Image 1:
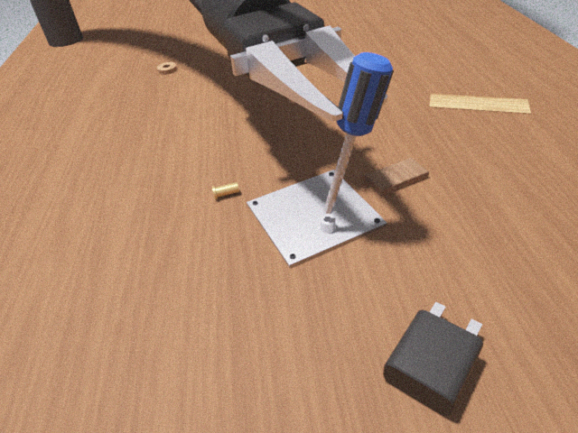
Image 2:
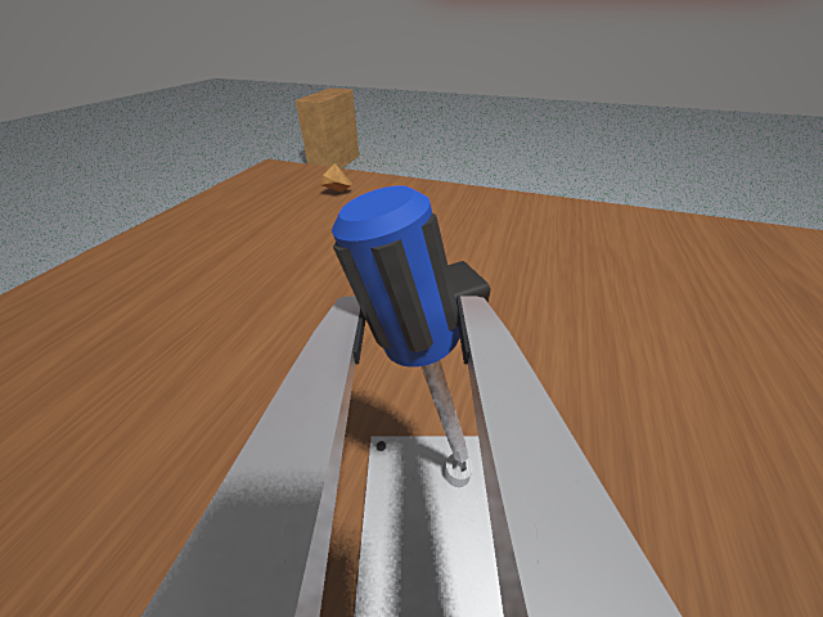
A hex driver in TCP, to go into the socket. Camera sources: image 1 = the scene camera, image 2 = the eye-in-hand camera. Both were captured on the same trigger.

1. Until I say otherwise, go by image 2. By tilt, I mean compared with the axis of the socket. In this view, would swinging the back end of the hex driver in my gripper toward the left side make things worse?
Yes
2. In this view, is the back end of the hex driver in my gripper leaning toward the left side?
Yes
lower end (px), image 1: [327, 211]
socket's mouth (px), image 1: [327, 219]
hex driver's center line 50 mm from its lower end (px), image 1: [345, 154]
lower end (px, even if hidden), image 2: [461, 455]
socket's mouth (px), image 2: [459, 465]
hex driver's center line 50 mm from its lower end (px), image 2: [436, 382]
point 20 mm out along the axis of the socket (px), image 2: [464, 443]
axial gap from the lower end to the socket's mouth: 8.1 mm
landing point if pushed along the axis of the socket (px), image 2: [459, 463]
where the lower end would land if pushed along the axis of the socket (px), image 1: [327, 219]
